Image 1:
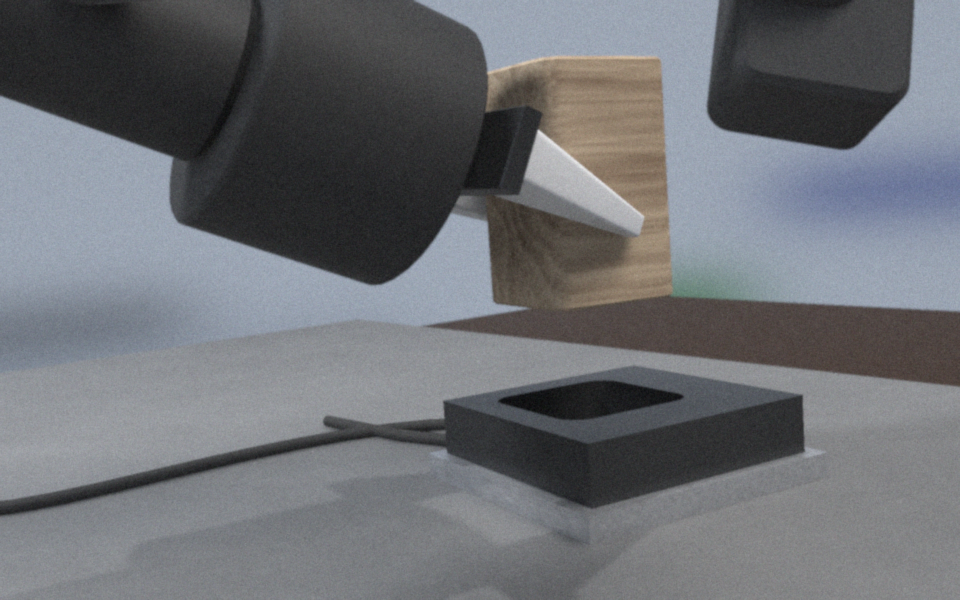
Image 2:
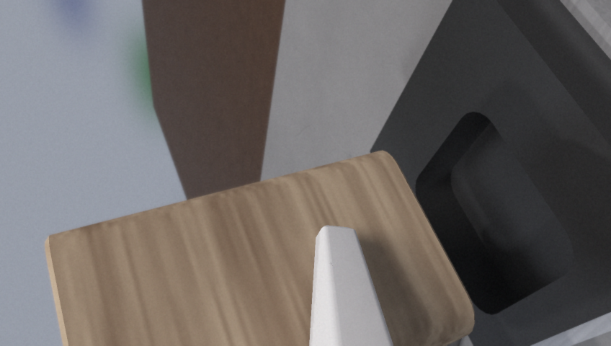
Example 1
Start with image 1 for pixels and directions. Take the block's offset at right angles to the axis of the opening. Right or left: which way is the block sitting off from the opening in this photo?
left
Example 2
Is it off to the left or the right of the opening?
left
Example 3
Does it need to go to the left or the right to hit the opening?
right
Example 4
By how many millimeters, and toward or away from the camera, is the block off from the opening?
8.2 mm toward the camera.
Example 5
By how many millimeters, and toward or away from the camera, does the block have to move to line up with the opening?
8.2 mm away from the camera.
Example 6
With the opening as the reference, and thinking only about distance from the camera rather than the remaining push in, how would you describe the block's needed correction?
Further from the camera
